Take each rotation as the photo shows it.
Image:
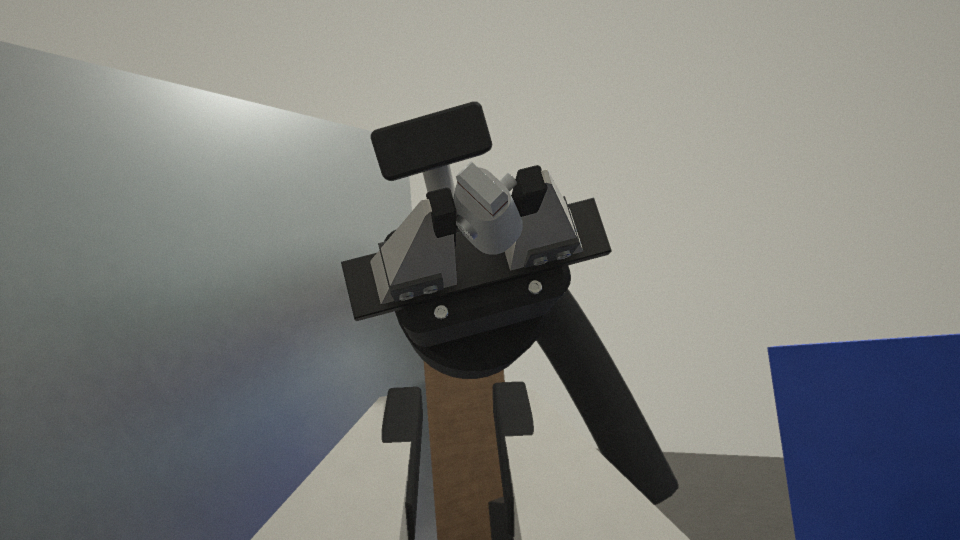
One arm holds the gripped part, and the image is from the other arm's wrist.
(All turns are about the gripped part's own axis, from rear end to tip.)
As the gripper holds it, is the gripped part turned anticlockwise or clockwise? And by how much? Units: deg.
Anticlockwise, 29.7 deg
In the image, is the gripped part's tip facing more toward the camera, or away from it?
Toward
